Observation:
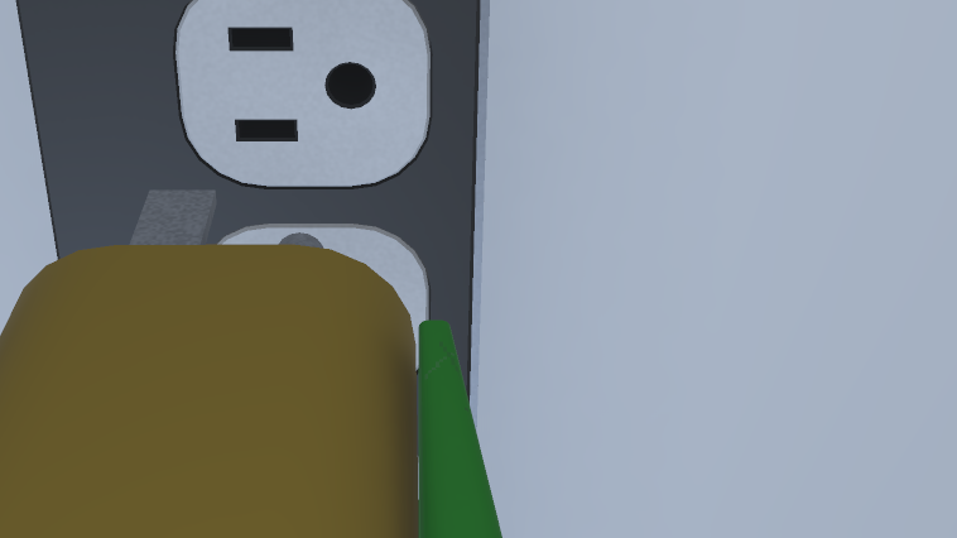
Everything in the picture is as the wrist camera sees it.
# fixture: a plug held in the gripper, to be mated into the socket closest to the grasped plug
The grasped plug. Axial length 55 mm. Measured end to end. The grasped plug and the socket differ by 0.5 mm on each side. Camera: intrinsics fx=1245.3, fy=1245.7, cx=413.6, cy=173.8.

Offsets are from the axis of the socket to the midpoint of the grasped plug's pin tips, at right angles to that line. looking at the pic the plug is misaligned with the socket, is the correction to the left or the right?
to the right
